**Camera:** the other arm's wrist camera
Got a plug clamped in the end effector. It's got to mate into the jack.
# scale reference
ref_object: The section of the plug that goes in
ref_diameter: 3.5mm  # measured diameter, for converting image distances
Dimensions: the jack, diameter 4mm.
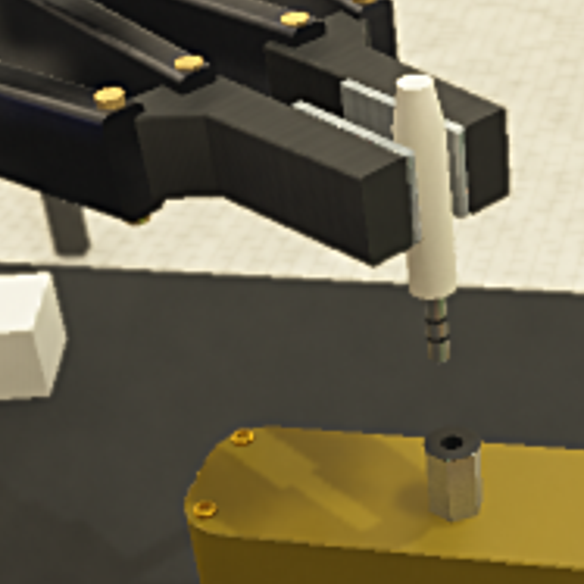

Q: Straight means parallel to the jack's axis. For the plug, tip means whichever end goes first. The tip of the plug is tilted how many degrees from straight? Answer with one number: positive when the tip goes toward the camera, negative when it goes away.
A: -2°
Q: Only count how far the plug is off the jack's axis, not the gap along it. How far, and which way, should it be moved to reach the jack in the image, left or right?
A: 1.2 mm right
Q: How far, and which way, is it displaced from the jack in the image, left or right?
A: 1.2 mm left
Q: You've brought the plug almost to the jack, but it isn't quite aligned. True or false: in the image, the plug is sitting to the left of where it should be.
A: True
